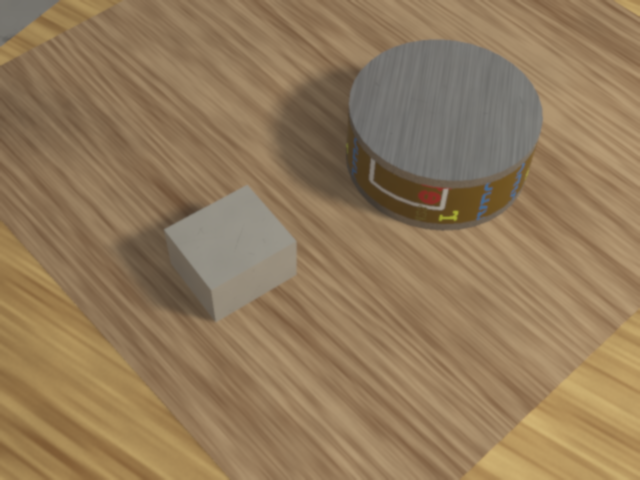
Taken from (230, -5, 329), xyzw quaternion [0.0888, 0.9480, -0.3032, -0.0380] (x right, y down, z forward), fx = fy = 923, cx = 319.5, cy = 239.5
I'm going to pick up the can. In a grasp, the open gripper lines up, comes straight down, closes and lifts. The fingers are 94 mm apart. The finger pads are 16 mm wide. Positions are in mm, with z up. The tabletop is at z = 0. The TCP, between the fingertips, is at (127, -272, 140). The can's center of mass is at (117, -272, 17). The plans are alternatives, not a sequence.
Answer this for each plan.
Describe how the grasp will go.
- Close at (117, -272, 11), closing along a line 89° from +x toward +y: It's held firmly, and lifts cleanly.
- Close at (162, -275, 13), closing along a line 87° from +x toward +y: It slips out as the fingers close.
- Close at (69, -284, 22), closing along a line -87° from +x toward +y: A finger catches its edge, and pushes it aside.
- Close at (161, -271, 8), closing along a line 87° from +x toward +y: A finger catches its edge, and pushes it aside.
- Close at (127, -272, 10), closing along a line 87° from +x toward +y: It's held firmly, and lifts cleanly.
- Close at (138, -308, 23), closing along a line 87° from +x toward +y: A finger hits the can on the way in.
